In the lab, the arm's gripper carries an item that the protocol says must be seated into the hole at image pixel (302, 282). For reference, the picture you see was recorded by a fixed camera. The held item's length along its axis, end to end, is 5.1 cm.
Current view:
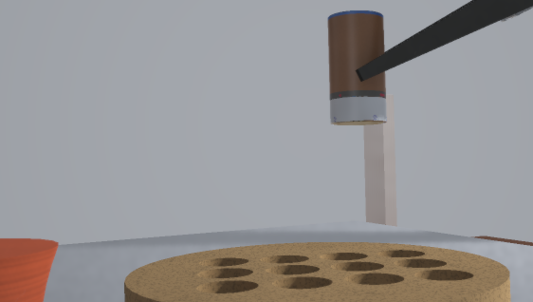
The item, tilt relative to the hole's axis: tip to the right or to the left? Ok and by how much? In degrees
0 degrees
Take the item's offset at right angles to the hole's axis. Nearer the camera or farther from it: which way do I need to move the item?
Nearer the camera.
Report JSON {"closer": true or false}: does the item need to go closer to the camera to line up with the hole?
{"closer": true}
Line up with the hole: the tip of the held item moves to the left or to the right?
left
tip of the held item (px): [358, 123]
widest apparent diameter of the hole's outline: 60 px
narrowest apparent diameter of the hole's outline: 12 px
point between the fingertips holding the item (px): [350, 79]
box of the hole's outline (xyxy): [272, 276, 332, 288]
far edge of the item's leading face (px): [357, 125]
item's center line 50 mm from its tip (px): [355, 16]
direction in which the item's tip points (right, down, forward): [0.02, 1.00, -0.08]
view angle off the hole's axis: 79 degrees
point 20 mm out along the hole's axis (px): [301, 236]
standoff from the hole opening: 69.7 mm
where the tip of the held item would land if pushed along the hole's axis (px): [362, 276]
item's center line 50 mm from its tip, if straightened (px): [355, 16]
